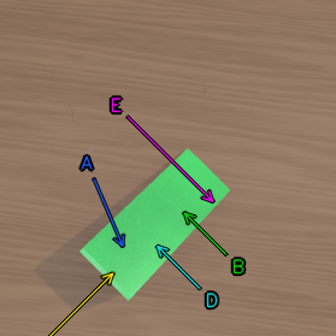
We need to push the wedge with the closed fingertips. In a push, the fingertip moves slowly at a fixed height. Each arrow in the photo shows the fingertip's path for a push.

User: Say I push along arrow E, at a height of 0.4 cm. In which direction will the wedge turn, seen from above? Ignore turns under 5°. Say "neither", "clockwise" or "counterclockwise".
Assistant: clockwise
